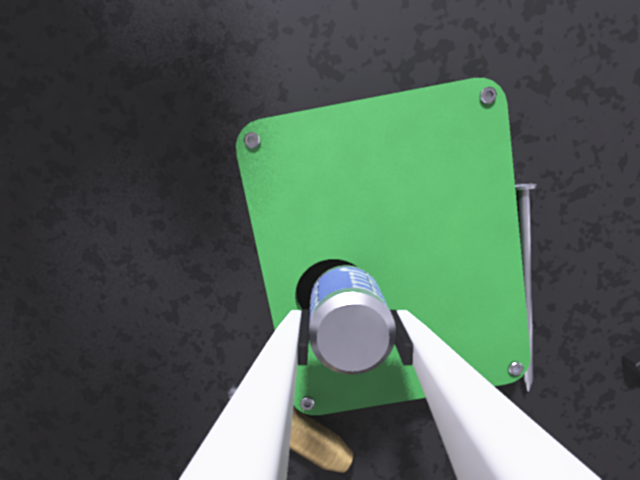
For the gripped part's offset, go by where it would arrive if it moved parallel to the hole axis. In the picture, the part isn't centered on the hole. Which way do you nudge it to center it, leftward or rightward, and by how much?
Leftward, 3.7 mm
